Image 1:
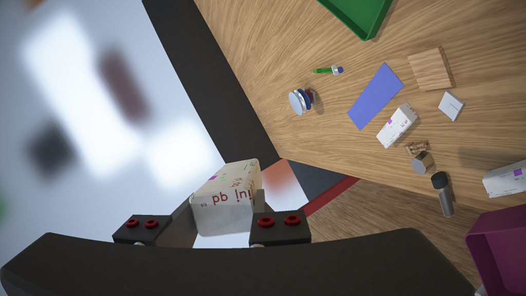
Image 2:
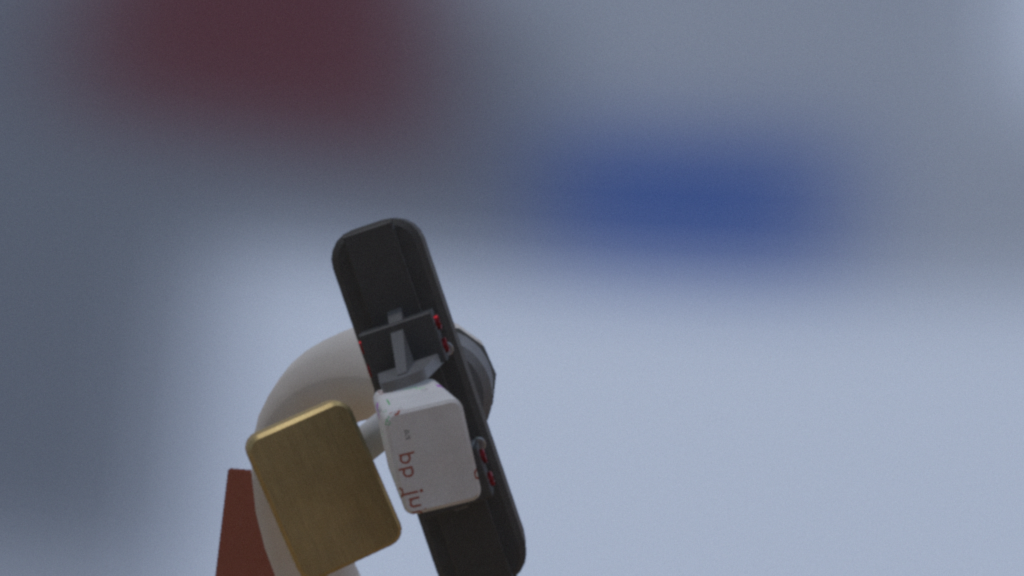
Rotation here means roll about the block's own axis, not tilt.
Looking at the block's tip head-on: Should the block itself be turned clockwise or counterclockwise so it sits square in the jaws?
counterclockwise
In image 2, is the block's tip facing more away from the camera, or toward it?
toward
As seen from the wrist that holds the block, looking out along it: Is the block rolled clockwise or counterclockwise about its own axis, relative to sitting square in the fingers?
counterclockwise
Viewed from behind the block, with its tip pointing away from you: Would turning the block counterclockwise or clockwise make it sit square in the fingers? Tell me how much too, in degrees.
clockwise, 6°
